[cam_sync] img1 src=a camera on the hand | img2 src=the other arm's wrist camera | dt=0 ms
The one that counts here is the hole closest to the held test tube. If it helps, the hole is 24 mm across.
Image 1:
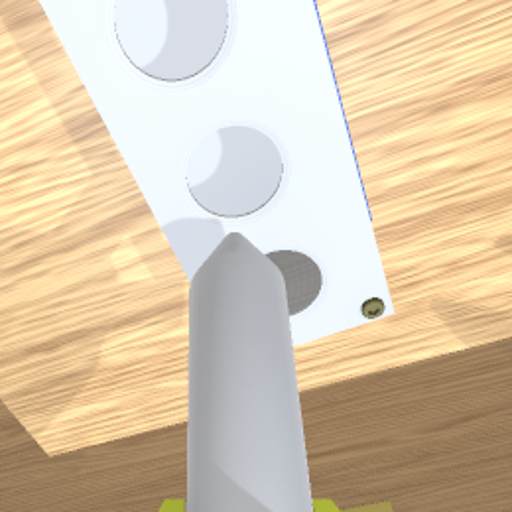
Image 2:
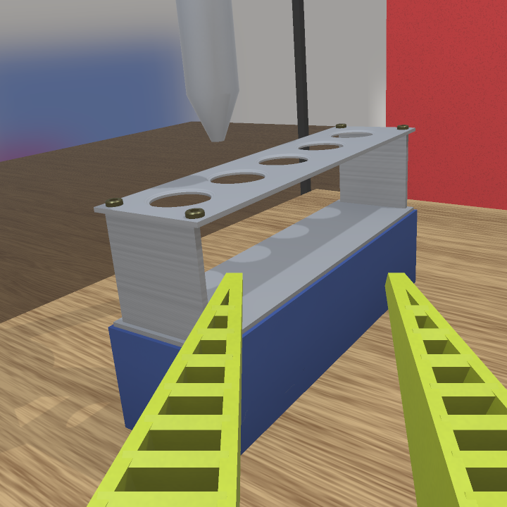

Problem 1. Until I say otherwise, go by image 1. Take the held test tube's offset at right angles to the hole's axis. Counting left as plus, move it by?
-1 mm
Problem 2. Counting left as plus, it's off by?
1 mm
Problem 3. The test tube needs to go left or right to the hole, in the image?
Right
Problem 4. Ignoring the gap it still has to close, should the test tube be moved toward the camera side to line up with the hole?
Yes
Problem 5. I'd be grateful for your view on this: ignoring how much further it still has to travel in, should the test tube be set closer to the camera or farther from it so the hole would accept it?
closer
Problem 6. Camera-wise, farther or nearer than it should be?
Farther
